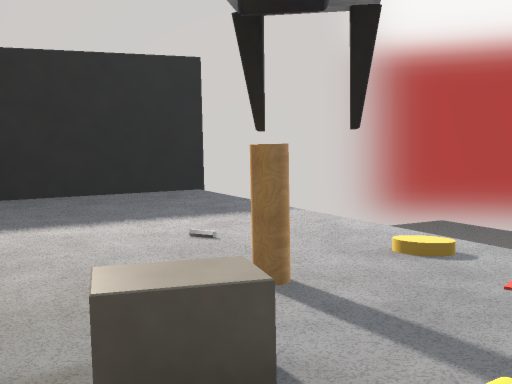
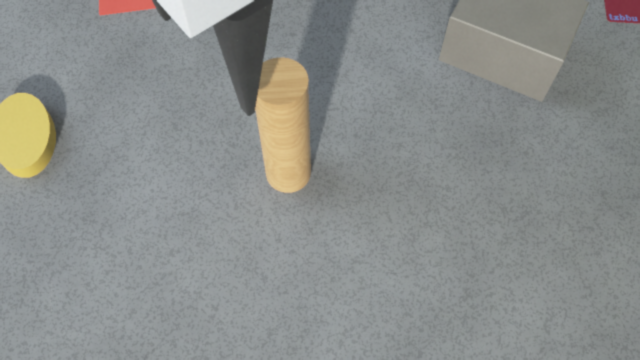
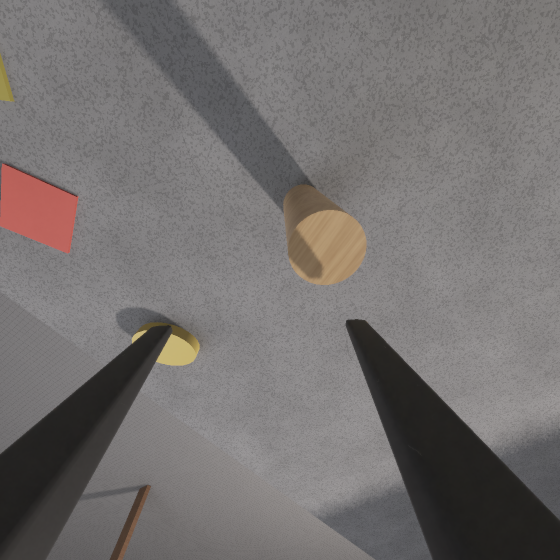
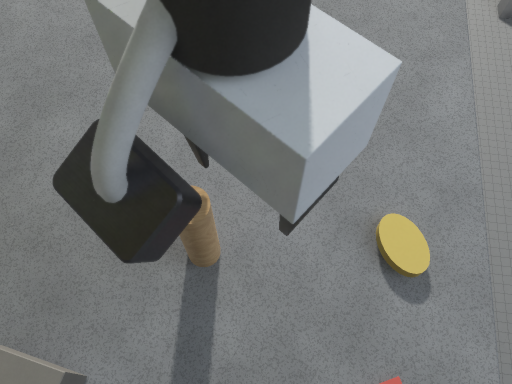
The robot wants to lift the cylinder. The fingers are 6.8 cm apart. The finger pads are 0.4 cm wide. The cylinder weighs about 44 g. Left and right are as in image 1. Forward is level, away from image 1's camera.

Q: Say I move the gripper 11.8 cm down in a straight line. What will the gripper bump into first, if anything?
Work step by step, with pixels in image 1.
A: Path of the gripper's tip: (307, 130) to (308, 275)
Height above the table: 11.6 cm to -0.2 cm
After 10.3 cm, the body of the gripper hits the cylinder at (264, 144).
Answer: The cylinder
